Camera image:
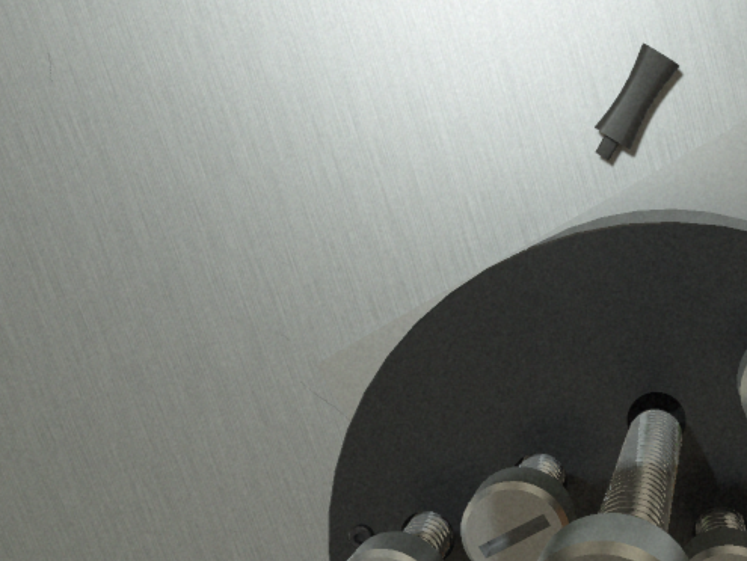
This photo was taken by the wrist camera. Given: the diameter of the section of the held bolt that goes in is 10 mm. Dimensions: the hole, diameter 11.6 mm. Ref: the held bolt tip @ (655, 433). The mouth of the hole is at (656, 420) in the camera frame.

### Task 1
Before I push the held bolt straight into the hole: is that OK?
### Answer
Not yet. Swing the held bolt's back end 3° right, pivoting on its leading end. Then slide it straight in.
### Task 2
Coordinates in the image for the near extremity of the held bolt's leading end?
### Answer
(657, 409)
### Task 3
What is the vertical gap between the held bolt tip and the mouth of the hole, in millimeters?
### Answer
9 mm
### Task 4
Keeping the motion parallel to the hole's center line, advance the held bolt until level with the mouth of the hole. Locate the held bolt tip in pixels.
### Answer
(656, 419)
